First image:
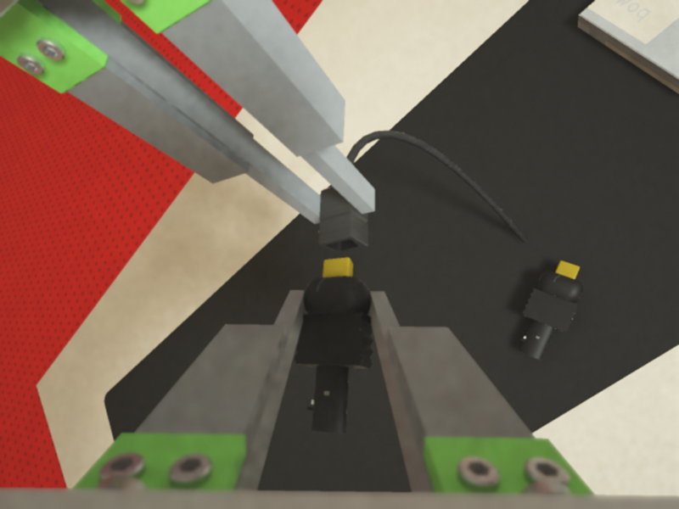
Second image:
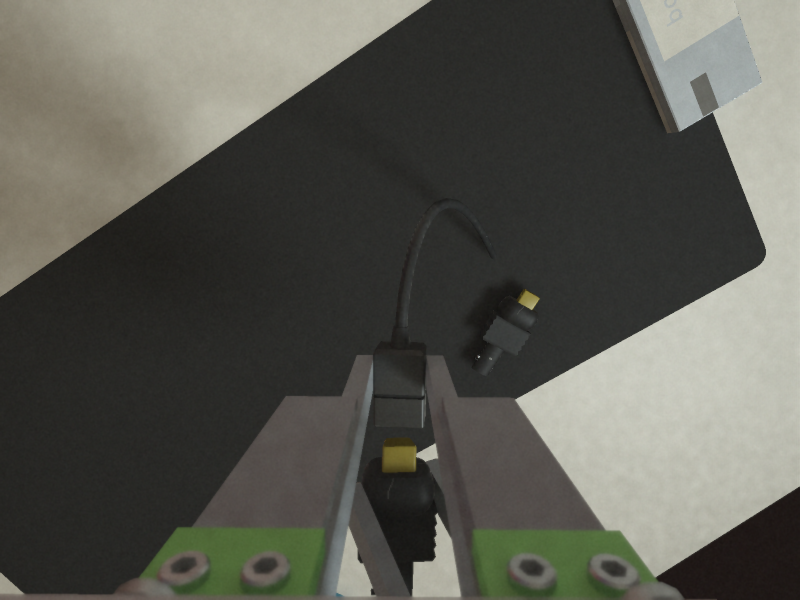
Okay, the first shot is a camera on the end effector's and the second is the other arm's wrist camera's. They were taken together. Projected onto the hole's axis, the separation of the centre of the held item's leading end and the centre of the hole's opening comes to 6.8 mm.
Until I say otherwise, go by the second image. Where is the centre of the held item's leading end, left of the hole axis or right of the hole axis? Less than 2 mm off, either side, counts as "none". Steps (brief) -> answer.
Leading end at [398, 442], hole at [400, 419]
Gap along the axis ≈ 6.8 mm
Pushed straight in, it lands at [398, 421]
Its miss has a component of 1.3 px left
Scale that way ≈ 3.19 px/mm
Offset = 1.3 / 3.19 = 0.4 mm
Answer: none
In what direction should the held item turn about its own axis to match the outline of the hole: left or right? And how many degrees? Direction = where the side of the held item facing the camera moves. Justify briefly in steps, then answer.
Across its leading end, its midline runs from [383, 442] to [414, 441]
Matched to the hole, that would run from [383, 441] to [414, 443]
So it's rolled about 10° right
Answer: Left, 10 deg
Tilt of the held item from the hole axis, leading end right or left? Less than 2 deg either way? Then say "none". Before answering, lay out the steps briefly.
Leading end at [398, 442]
30 mm back along its center line: [396, 531]
If it were straight, that would be at [398, 528]
The difference has a component of 2.2 px left
At about 3.09 px/mm, that's 2.2 / 3.09 = 0.7 mm
Its rear end leans asin(0.7 / 30) = 1° that way, so its leading end points right
Answer: none
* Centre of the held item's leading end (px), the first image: [339, 261]
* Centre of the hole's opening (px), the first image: [343, 245]
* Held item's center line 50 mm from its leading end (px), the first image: [329, 406]
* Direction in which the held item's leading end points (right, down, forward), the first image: [0.07, -0.93, 0.36]
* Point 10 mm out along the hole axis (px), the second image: [400, 449]
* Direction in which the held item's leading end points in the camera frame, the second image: [0.03, -0.99, -0.12]
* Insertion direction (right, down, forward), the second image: [0.00, -0.99, -0.17]
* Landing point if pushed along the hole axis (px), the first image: [340, 244]
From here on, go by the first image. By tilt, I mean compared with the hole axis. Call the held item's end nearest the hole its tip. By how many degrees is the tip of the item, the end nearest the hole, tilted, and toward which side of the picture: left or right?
2° to the right
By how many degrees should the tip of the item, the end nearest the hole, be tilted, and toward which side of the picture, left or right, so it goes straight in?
2° to the left
